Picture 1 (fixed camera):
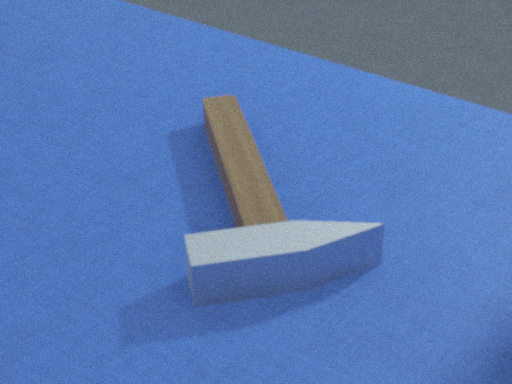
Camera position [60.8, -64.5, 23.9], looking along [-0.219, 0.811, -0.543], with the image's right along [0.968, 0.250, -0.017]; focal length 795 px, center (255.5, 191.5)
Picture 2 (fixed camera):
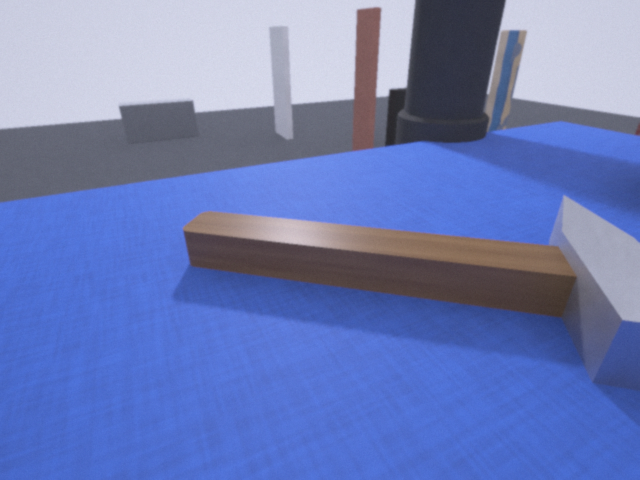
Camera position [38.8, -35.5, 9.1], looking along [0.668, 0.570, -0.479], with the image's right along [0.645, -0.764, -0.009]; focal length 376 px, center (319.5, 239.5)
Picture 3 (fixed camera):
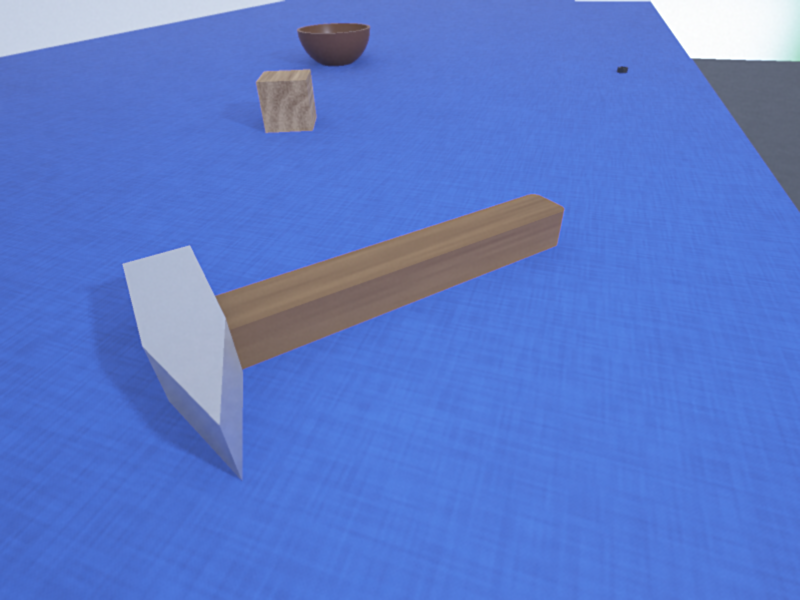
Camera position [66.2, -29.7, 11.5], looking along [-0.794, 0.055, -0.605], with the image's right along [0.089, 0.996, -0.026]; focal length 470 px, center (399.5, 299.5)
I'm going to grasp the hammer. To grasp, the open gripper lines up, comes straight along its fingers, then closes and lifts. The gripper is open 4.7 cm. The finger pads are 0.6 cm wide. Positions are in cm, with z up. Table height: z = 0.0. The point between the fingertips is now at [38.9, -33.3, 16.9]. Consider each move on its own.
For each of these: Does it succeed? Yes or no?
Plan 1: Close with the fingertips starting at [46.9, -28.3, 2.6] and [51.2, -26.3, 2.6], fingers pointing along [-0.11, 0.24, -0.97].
No
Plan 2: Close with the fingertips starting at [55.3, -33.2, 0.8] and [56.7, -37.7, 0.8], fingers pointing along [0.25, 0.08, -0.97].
Yes
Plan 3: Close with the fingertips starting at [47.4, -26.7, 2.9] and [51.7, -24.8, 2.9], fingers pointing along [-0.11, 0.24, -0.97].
No
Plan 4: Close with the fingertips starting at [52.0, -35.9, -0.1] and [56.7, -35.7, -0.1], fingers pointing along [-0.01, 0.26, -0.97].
No
